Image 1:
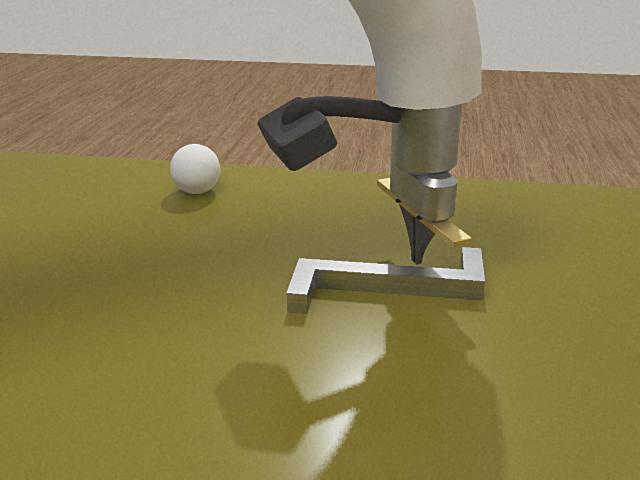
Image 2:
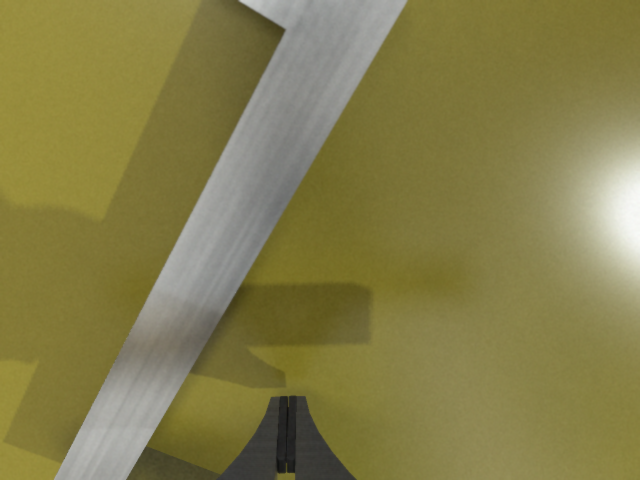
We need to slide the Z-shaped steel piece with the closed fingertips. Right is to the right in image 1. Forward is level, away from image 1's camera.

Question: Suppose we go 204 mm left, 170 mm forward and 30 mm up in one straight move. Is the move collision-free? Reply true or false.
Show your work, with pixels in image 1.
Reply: Path of the gripper's tip: (416, 262) to (196, 155)
Height above the table: 6 mm to 35 mm
After 235 mm, a finger hits the ball at (215, 163).
Answer: false
